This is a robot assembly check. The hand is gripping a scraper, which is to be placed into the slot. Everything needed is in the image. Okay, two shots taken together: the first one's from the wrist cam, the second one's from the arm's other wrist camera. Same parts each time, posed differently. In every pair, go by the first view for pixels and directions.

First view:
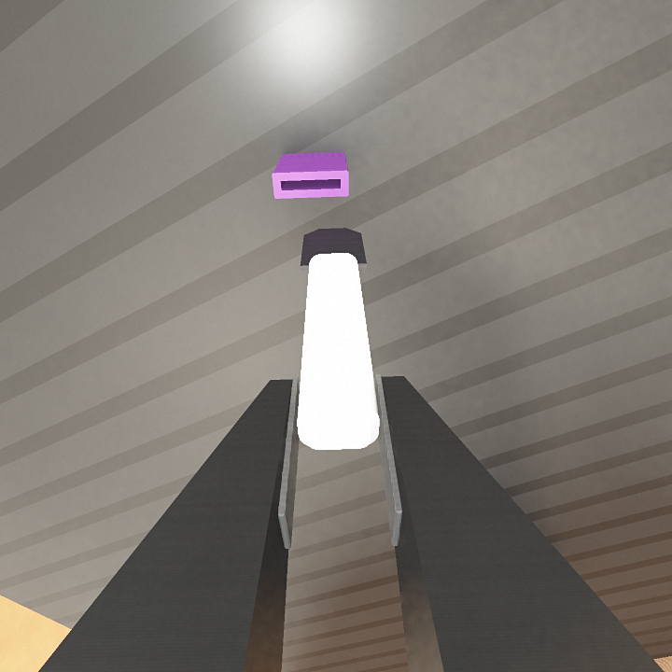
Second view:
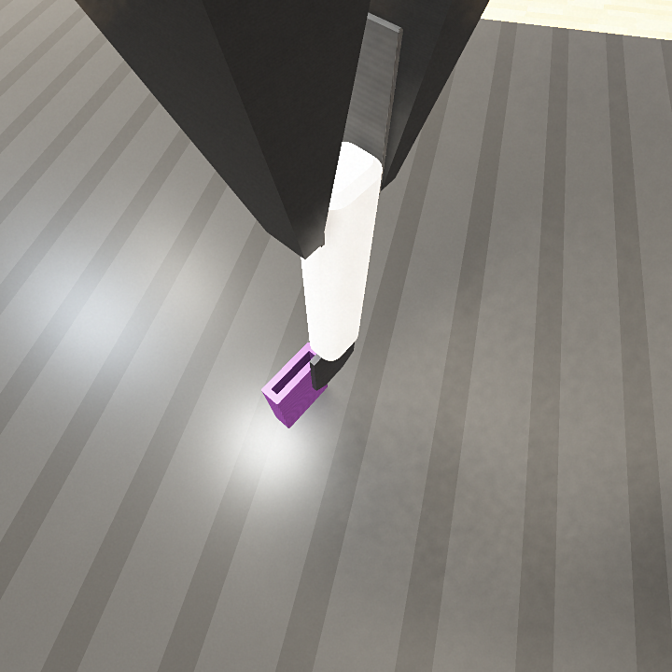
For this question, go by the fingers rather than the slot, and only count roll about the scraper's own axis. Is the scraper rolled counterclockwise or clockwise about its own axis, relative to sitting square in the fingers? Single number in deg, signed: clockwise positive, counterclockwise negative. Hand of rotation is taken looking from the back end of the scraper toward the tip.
0

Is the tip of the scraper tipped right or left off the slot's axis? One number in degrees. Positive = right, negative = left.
-1

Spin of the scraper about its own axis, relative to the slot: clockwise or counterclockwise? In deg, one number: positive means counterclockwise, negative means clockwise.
0

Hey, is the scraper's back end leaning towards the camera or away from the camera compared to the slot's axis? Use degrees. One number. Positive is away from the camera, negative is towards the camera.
2

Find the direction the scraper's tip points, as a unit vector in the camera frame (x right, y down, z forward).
[-0.01, -0.59, 0.81]

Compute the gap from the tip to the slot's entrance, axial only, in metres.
0.008 m

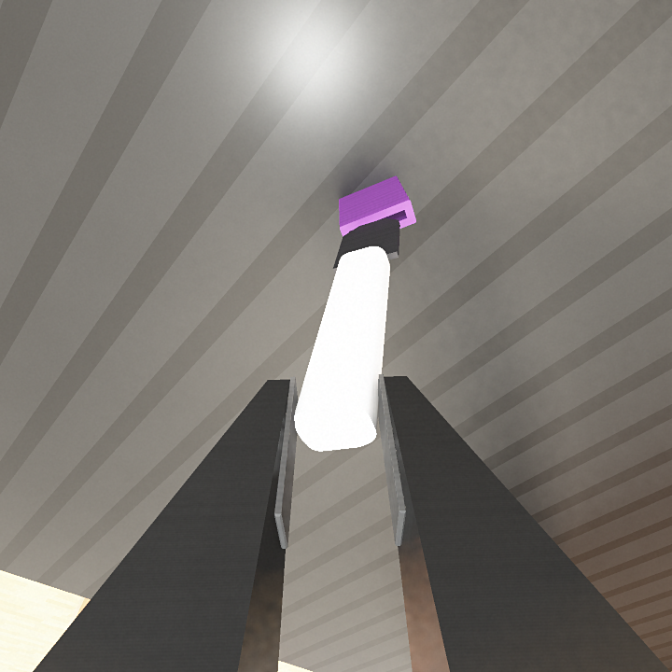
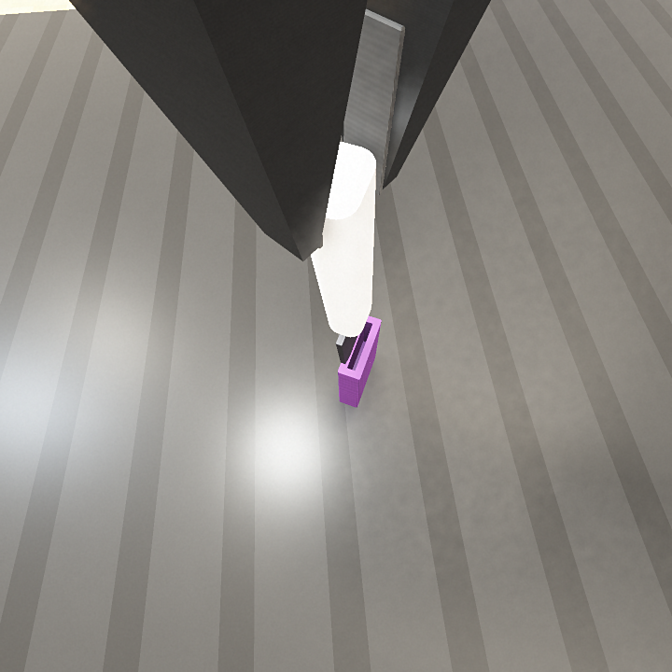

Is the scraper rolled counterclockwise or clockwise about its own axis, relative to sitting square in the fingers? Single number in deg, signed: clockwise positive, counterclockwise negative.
-19

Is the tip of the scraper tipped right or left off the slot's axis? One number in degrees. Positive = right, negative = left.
9

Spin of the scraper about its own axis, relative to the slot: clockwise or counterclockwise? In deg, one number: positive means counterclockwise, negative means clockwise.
-2

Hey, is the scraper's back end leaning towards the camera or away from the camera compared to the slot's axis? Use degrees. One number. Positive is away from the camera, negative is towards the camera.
1

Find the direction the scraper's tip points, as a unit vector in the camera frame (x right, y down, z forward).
[0.15, -0.61, 0.78]

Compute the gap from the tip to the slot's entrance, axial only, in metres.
0.003 m

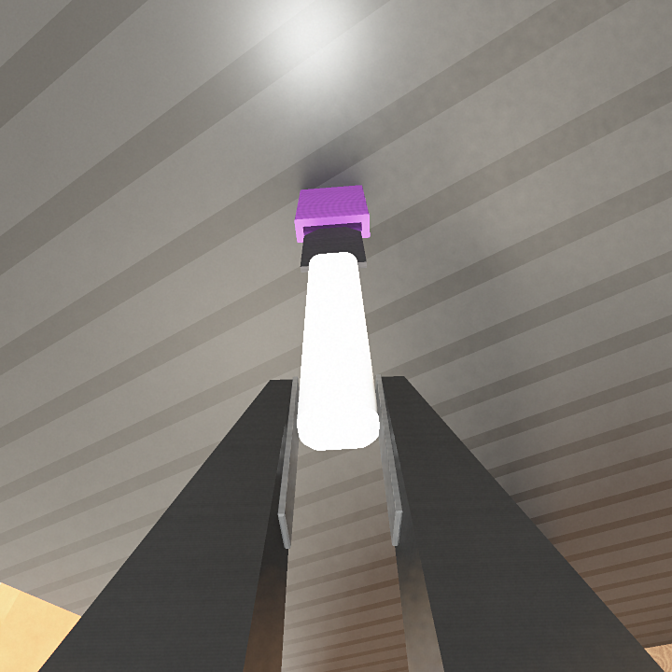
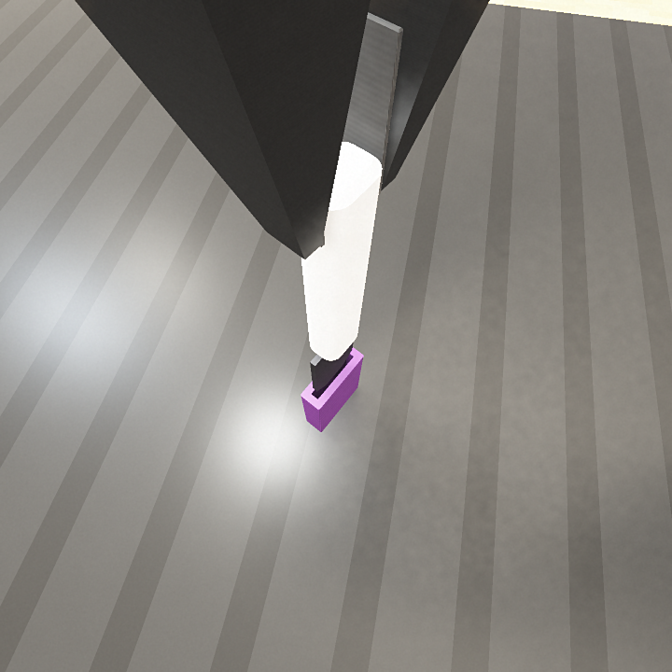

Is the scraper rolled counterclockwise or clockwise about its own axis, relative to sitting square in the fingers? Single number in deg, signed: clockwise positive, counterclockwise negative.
-2

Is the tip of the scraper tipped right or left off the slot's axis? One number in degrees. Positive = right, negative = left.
0

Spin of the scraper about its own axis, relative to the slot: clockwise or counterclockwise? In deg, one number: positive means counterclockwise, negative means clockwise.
0

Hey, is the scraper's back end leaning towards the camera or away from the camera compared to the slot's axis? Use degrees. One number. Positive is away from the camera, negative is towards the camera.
0

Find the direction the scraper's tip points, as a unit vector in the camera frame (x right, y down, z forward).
[-0.01, -0.59, 0.81]

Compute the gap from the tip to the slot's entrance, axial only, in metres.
0.000 m

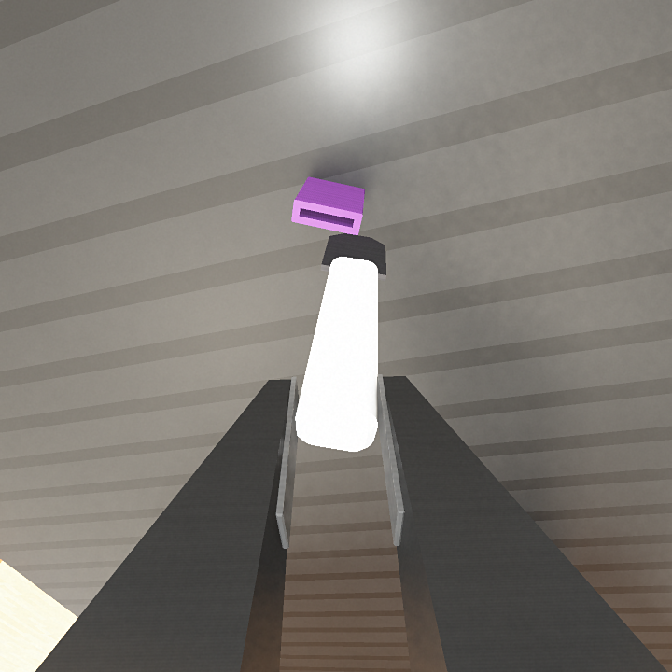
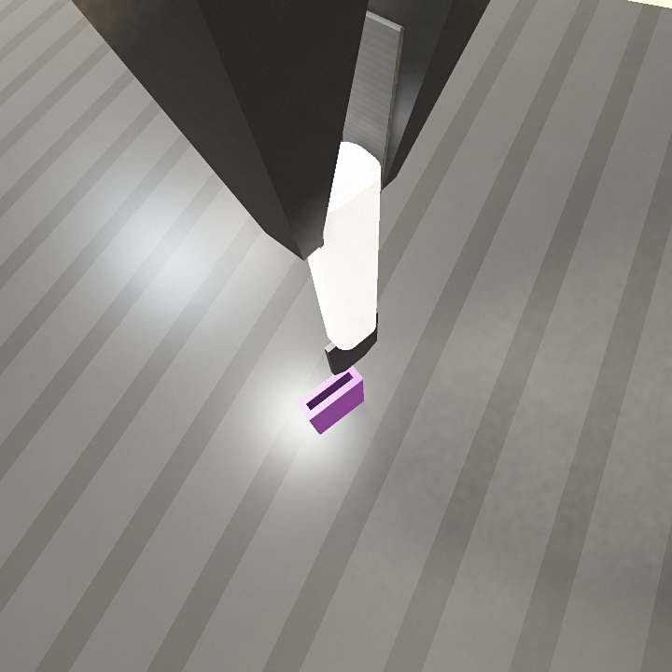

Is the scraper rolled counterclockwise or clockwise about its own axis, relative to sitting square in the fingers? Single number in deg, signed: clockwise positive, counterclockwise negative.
10

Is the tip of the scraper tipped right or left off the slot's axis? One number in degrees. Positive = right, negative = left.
0

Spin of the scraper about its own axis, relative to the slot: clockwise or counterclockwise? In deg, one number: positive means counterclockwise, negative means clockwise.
3

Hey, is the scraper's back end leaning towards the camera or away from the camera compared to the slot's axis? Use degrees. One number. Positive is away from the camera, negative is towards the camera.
0

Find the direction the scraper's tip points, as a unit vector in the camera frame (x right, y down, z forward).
[0.09, -0.56, 0.82]

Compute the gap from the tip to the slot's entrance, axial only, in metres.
0.015 m

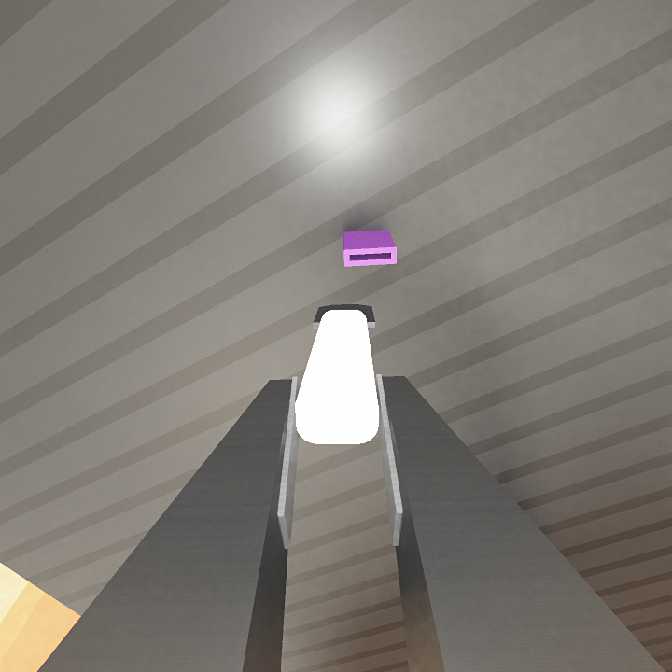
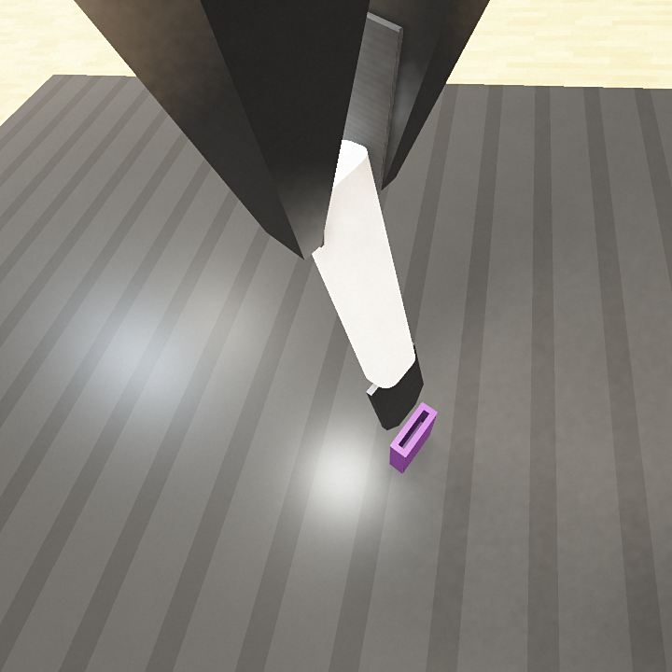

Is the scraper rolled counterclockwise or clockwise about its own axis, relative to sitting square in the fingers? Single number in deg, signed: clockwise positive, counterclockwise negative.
0

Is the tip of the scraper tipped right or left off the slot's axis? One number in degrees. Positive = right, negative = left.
0

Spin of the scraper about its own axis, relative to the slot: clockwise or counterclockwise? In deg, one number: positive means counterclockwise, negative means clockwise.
-2

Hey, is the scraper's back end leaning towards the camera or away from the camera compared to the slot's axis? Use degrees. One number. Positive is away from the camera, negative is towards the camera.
-12

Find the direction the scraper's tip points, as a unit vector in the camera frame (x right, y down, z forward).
[0.05, -0.27, 0.96]

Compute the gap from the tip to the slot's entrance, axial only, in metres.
0.068 m
